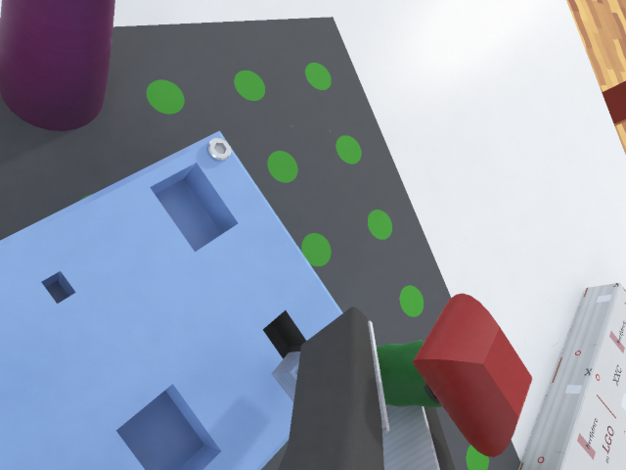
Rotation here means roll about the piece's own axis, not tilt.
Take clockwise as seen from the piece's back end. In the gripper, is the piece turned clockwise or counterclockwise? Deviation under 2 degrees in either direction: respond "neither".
clockwise
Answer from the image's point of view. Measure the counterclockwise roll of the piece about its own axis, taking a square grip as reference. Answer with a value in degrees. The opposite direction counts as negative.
-12
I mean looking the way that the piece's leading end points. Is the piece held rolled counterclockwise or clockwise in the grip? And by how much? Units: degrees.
12 degrees clockwise
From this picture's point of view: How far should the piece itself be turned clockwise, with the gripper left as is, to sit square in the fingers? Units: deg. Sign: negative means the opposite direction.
-12
